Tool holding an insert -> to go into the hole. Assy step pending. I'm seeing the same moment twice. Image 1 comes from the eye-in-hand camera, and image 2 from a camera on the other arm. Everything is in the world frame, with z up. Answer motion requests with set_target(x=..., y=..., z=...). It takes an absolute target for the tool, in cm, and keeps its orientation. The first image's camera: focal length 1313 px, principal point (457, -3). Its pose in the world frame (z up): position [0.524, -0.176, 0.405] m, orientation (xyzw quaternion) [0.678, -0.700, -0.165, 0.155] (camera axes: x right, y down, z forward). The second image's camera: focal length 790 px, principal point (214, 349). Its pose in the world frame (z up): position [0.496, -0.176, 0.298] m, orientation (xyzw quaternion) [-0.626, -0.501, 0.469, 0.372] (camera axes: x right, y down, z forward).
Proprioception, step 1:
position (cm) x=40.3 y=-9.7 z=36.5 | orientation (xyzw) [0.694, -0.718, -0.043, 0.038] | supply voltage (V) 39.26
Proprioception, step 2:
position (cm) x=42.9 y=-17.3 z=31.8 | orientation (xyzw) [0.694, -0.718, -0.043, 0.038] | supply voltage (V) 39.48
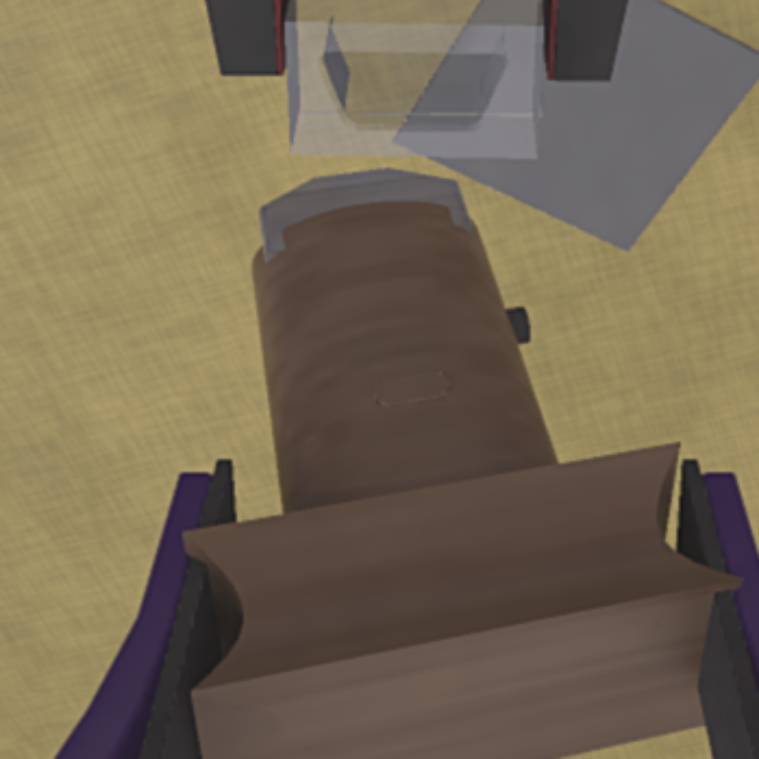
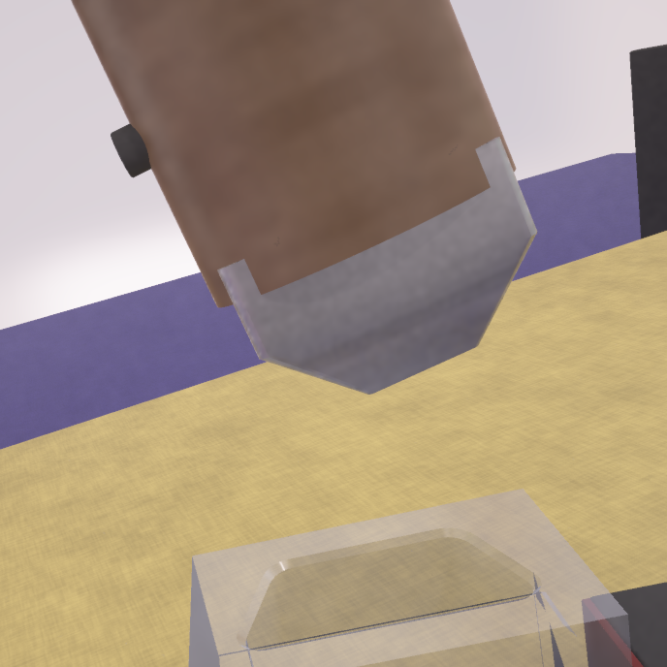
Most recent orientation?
[0.694, -0.718, -0.043, 0.038]

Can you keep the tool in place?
set_target(x=42.9, y=-17.3, z=31.8)

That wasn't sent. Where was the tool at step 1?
x=40.3 y=-9.7 z=36.5

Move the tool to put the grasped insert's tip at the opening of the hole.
set_target(x=43.2, y=-18.0, z=30.1)
